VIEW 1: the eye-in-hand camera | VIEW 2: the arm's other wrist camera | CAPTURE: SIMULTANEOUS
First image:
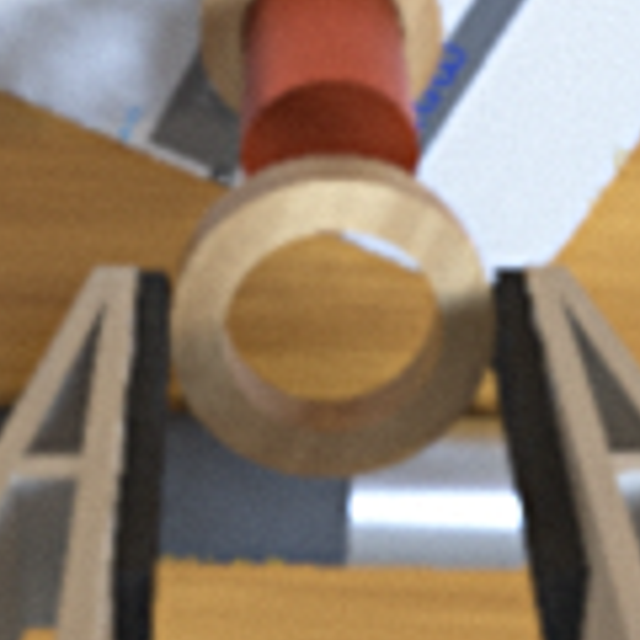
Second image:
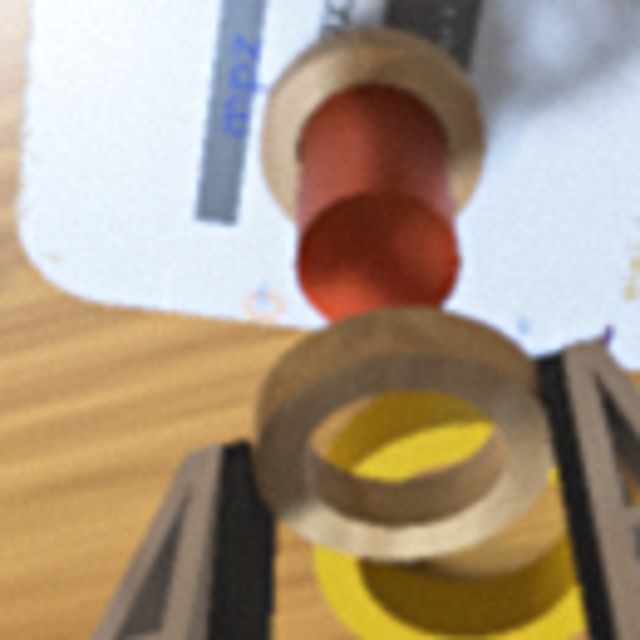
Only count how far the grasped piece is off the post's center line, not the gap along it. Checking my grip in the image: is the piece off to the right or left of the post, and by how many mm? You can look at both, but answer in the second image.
Right, 1.4 mm

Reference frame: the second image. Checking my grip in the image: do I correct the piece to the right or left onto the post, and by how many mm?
Left, 1.4 mm

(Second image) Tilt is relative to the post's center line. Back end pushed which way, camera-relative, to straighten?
Toward the camera.

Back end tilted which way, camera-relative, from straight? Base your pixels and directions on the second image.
Away from the camera.
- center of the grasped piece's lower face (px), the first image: (328, 303)
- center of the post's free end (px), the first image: (330, 159)
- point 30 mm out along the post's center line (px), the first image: (344, 353)
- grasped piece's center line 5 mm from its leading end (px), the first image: (332, 329)
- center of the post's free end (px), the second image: (377, 264)
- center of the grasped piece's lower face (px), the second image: (400, 412)
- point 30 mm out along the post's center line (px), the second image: (386, 441)
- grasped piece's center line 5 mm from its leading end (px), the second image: (404, 455)
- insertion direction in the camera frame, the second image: [-0.02, -0.53, 0.85]
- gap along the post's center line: 24.8 mm
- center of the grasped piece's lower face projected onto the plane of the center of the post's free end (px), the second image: (392, 270)
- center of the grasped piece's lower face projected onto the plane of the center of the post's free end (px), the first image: (319, 148)
